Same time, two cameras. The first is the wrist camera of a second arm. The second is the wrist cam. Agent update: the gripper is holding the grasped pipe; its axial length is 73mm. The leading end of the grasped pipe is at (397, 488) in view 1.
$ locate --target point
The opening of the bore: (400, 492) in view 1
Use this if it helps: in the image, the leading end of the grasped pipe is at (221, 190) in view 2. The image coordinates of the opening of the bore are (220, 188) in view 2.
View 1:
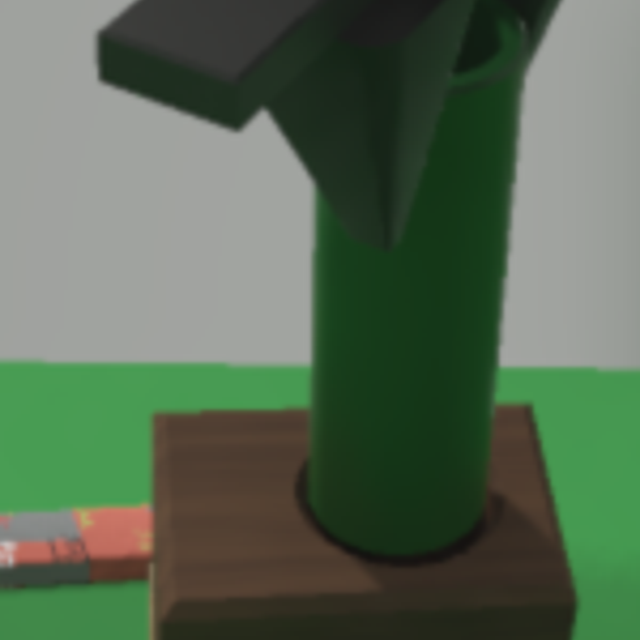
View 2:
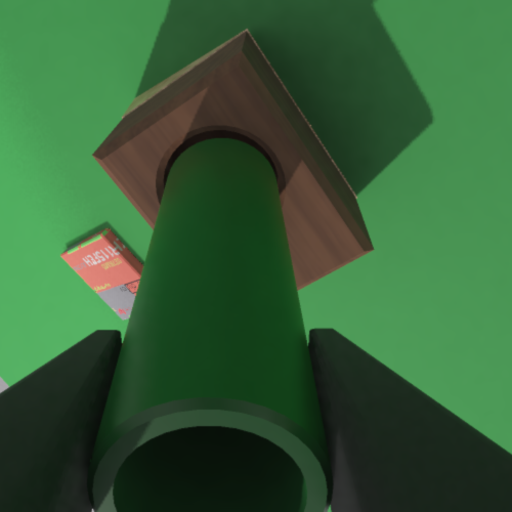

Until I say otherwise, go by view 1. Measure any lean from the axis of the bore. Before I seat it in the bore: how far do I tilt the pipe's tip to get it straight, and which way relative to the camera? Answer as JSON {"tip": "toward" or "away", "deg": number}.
{"tip": "toward", "deg": 2.9}

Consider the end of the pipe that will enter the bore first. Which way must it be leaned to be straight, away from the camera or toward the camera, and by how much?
Toward the camera, 2.9°

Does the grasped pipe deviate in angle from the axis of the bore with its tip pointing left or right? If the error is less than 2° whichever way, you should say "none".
none

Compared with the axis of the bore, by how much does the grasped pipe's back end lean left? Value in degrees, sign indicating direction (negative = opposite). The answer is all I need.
1.6
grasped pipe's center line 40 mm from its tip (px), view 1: (410, 257)
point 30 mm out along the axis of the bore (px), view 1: (417, 315)
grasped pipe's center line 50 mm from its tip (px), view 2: (216, 341)
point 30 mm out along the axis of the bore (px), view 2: (206, 259)
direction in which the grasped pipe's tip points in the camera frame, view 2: [0.00, -0.41, 0.91]
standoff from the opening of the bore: 0.8 mm
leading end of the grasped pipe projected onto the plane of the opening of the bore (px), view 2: (222, 189)
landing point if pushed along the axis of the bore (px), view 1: (397, 493)
